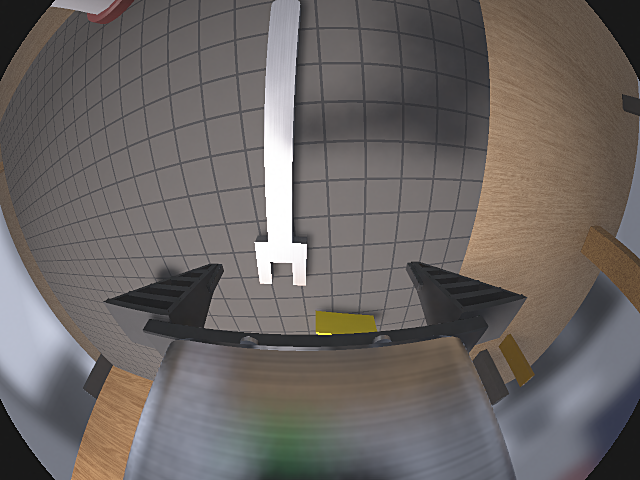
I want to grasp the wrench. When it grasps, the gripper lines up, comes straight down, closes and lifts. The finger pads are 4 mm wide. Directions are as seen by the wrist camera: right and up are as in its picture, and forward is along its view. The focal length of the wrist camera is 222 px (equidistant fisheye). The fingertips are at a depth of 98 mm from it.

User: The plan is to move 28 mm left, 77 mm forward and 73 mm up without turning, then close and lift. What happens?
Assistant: It's held firmly, and lifts cleanly.
